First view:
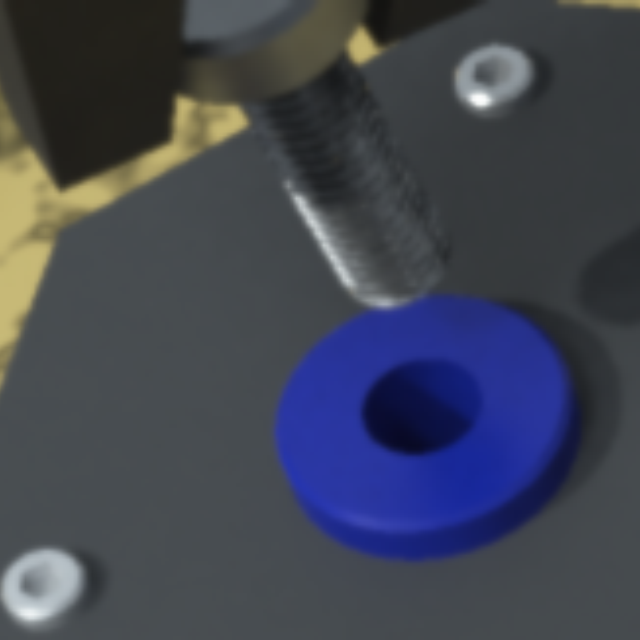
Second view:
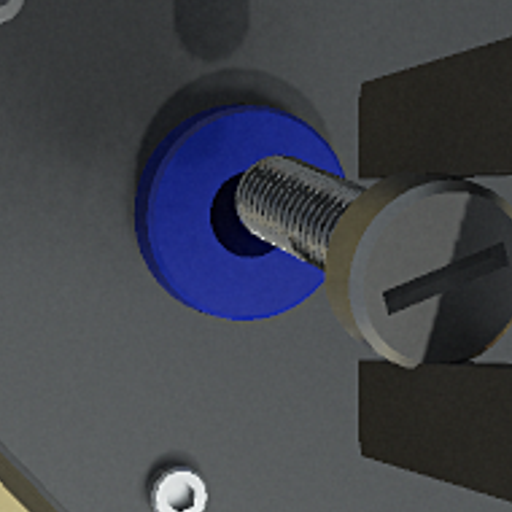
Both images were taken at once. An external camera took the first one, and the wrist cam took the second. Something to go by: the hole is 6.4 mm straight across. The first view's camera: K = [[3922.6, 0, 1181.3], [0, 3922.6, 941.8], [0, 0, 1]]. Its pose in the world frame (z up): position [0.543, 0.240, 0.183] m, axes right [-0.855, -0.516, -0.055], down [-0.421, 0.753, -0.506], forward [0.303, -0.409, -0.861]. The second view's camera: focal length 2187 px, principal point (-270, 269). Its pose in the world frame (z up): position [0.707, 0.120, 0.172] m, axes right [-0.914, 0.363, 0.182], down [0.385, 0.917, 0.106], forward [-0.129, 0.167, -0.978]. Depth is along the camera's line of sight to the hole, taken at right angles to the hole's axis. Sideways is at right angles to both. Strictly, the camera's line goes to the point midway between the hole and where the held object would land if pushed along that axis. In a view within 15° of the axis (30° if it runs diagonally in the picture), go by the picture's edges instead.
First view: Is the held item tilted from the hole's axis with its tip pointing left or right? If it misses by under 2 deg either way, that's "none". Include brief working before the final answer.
Tip at (398, 262)
10 mm back along its center line: (329, 140)
If it were straight, that would be at (351, 127)
The difference has a component of 25.6 px left
At about 20.82 px/mm, that's 25.6 / 20.82 = 1.2 mm
Its rear end leans asin(1.2 / 10) = 7° that way, so its tip points right
Answer: right
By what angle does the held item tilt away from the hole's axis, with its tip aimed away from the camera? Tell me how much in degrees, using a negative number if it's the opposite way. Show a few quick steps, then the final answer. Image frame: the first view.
Tip at (398, 262)
10 mm back along its center line: (329, 140)
If it were straight, that would be at (351, 127)
The difference has a component of 4.8 px toward the camera
At about 15.22 px/mm, that's 4.8 / 15.22 = 0.3 mm
Its rear end leans asin(0.3 / 10) = 2° that way, so its tip points away from the camera
Answer: 2
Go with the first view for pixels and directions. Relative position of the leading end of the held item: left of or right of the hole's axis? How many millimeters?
right, 1.3 mm
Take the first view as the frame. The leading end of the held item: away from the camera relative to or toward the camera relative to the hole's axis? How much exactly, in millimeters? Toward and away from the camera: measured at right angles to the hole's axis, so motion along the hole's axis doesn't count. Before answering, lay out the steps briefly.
The first view: tip at (398, 262), hole at (422, 406)
The second view: tip at (274, 195), hole at (251, 214)
Let g be the gap along the axis, d the offset away from the first view's camera, and s the offset to the right in the first view
s ≈ 1.3 mm
In the first view it looks 7.2 mm out along the axis: 0.65 g + 0.76 d = 7.2
In the second view it looks 1.2 mm out along the axis: 0.41 g - 0.91 d + 0.09 s = 1.2
Solving: g = 8.2 mm, d = 2.5 mm
Answer: away, 2.5 mm
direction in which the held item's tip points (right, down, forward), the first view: [0.16, 0.44, 0.89]
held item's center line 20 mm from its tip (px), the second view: (413, 262)
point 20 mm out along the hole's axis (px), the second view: (382, 239)
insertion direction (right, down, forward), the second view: [-0.18, -0.11, 0.98]
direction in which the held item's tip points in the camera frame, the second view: [-0.18, -0.23, 0.96]
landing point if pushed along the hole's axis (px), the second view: (226, 187)
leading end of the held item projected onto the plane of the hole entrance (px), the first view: (433, 364)
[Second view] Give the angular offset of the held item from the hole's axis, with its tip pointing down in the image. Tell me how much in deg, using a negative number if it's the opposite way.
-7
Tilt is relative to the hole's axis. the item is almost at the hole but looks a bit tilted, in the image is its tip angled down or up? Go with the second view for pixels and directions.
its tip is angled up.
